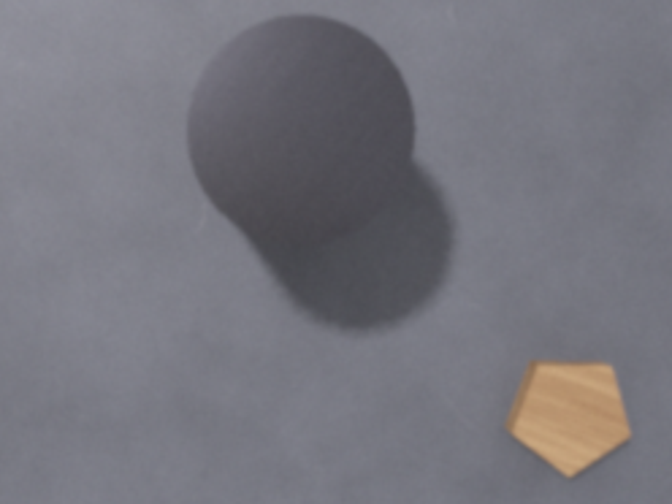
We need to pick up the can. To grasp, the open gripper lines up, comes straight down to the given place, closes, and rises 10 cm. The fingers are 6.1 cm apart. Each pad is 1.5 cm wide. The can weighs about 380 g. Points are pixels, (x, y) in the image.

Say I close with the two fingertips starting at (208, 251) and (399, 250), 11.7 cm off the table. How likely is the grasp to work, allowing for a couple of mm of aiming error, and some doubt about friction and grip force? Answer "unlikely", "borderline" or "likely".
unlikely
